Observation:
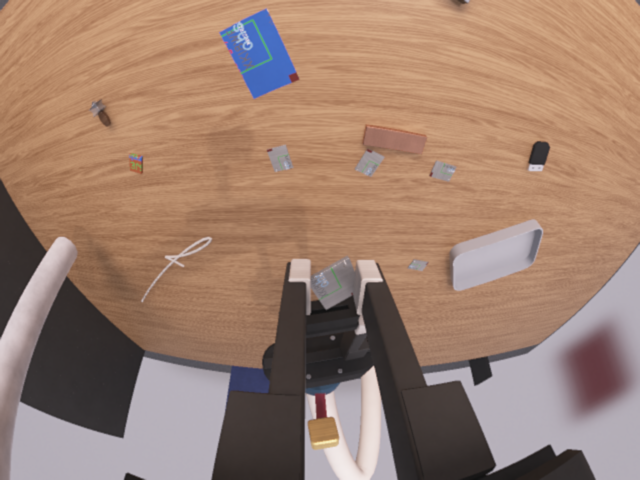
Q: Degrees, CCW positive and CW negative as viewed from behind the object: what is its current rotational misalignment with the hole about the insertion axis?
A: 13°

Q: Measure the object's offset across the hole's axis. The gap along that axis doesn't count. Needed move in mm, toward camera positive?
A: 1.7 mm

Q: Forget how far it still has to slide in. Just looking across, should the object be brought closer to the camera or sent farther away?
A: closer

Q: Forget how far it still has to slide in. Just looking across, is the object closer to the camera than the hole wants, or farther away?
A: farther away

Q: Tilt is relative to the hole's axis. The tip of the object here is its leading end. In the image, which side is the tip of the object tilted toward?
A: Right

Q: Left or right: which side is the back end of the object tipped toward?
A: Left

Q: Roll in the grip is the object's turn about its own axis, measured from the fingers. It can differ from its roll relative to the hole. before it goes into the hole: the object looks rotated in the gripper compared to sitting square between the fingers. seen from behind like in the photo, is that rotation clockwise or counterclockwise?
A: counterclockwise

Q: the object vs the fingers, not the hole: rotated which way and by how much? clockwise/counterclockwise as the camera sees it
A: counterclockwise, 22°

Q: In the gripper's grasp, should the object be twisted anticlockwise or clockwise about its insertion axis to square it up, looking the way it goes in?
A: Clockwise

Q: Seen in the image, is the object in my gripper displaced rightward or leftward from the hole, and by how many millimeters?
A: Rightward, 6.9 mm

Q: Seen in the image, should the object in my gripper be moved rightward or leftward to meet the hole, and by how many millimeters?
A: Leftward, 6.9 mm

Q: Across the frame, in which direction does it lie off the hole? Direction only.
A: right
